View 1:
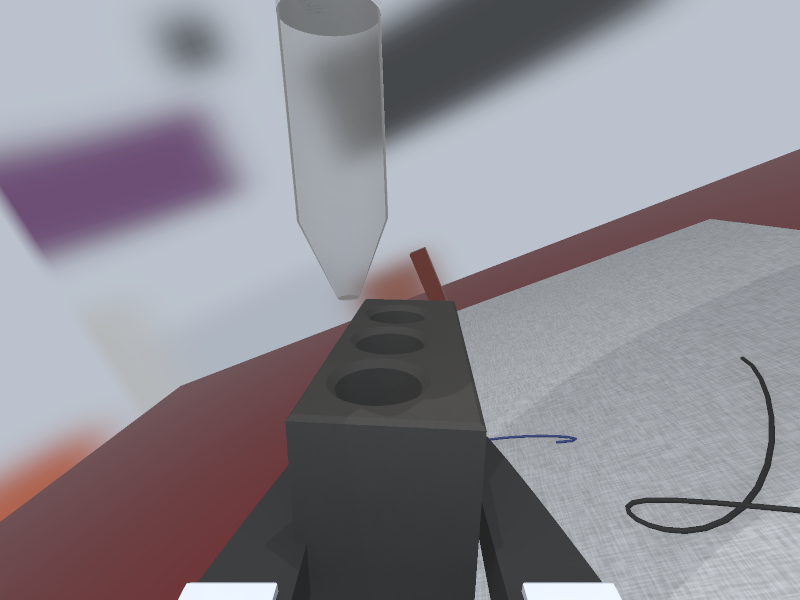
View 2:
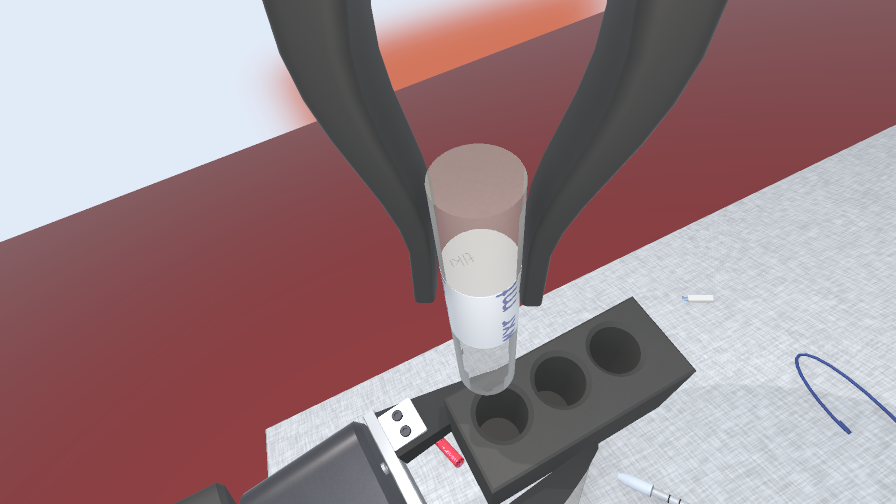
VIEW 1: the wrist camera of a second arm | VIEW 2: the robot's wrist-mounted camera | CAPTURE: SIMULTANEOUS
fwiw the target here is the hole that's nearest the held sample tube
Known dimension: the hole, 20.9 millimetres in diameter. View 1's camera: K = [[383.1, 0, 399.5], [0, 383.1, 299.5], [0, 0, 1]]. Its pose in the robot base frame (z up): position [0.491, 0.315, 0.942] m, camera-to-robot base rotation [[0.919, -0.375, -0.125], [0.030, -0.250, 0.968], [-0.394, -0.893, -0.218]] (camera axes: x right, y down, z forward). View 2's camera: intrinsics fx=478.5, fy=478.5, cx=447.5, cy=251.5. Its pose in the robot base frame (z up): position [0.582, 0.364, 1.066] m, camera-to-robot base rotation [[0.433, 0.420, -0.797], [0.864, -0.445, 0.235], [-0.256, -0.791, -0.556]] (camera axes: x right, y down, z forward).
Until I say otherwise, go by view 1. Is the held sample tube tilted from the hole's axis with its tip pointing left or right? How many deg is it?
Right, 2°

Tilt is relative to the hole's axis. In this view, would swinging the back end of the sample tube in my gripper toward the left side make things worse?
Yes
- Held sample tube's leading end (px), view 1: [348, 297]

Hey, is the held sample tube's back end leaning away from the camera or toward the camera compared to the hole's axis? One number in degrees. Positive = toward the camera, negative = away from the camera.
0
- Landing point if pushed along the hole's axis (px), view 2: [487, 402]
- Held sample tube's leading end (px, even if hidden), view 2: [487, 385]
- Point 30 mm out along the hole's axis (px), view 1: [377, 253]
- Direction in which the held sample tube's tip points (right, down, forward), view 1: [0.03, 0.97, 0.26]
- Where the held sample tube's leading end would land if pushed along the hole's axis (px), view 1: [350, 384]
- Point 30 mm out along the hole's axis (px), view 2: [504, 387]
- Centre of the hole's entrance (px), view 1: [378, 379]

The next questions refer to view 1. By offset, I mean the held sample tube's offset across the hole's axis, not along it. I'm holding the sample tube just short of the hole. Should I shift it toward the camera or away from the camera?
I should shift it away from the camera.

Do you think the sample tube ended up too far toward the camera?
Yes
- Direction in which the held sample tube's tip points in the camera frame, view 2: [0.09, 0.58, 0.81]
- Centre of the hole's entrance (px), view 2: [502, 412]
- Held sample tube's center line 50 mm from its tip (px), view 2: [483, 321]
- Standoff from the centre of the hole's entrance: 20.7 mm
